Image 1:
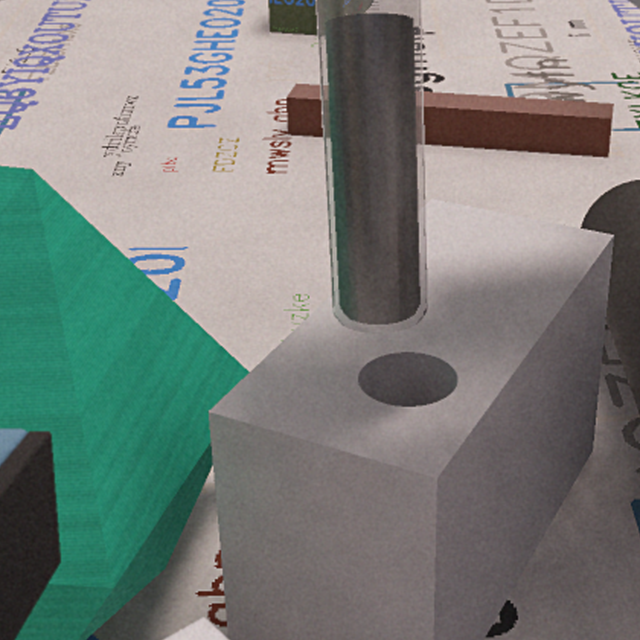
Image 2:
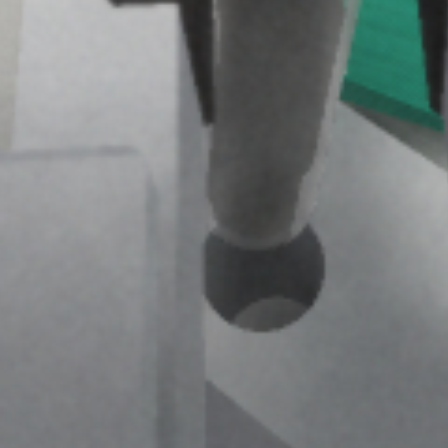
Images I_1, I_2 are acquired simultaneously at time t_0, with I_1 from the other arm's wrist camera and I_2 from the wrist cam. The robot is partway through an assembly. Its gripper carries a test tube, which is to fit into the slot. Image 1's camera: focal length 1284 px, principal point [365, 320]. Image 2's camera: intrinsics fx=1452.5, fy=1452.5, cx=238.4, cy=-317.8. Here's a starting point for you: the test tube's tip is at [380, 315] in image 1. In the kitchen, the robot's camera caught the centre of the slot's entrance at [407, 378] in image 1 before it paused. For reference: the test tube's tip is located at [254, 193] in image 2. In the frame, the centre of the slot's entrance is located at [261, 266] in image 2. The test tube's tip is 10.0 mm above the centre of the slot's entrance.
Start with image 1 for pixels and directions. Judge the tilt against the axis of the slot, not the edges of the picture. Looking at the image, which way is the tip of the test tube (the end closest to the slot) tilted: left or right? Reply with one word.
right
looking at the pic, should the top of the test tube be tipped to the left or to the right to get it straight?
right
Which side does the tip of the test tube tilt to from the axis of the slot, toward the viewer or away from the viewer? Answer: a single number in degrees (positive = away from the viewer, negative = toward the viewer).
-7
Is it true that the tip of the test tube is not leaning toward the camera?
No
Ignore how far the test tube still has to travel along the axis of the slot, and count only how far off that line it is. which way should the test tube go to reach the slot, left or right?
right
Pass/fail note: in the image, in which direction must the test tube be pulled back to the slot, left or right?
Right
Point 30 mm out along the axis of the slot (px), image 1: [409, 167]
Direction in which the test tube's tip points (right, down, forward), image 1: [0.04, 0.91, 0.40]
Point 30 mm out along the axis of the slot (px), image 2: [241, 145]
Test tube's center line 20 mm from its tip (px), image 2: [268, 104]
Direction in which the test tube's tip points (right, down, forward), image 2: [-0.05, 0.66, 0.75]
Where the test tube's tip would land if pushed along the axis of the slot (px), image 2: [260, 230]
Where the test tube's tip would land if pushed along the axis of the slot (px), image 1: [380, 381]
